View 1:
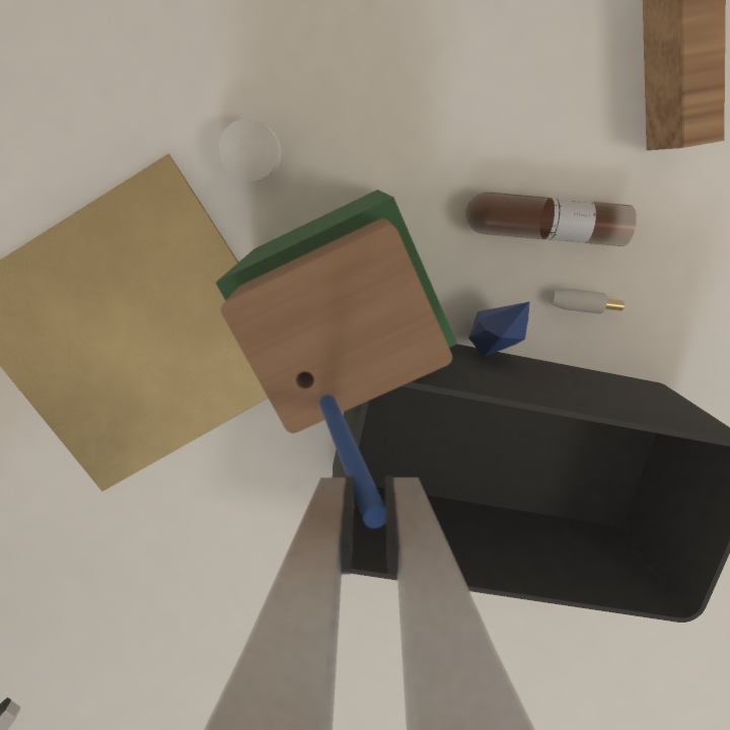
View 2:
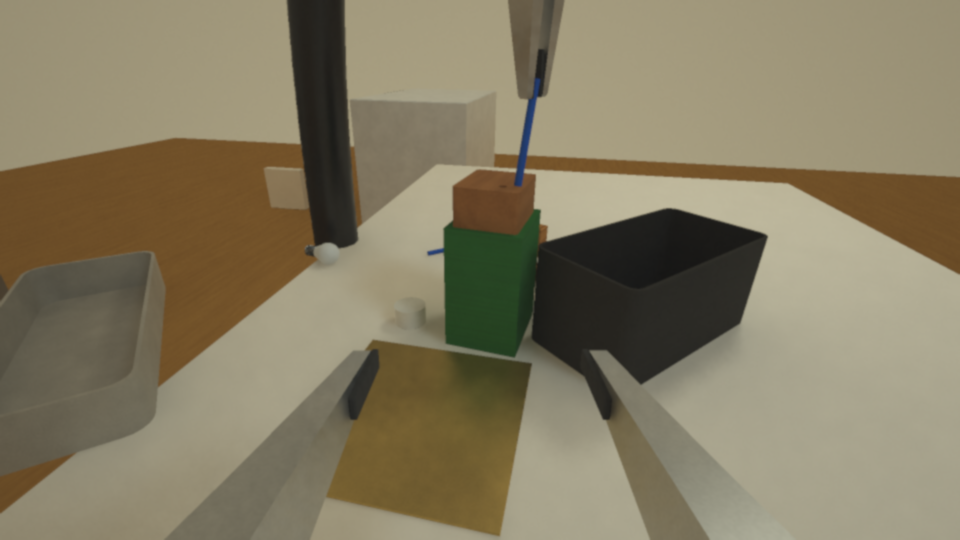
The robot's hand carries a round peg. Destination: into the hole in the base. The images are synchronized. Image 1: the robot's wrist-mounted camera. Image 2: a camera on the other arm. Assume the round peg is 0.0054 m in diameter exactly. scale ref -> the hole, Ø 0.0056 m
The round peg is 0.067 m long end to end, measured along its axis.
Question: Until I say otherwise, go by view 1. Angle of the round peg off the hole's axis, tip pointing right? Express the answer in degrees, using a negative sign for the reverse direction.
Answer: -10
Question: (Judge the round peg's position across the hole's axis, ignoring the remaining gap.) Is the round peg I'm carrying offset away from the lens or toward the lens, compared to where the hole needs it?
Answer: It's offset away from the lens.
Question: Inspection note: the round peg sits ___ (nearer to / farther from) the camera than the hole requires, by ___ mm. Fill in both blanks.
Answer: Farther from, 6.4 mm
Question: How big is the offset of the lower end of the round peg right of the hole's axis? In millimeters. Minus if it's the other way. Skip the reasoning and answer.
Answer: 7.8
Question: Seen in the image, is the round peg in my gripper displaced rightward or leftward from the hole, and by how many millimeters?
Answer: Rightward, 7.8 mm
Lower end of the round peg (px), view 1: (327, 402)
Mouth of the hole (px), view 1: (305, 380)
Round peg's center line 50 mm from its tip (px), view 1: (359, 478)
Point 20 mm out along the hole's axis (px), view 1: (301, 403)
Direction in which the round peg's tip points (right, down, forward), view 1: [-0.22, -0.31, 0.93]
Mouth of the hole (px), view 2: (502, 186)
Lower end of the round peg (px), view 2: (517, 185)
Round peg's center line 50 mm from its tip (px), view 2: (531, 107)
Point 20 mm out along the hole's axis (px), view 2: (504, 156)
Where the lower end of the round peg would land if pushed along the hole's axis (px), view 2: (517, 186)
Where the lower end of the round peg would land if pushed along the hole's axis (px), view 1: (327, 401)
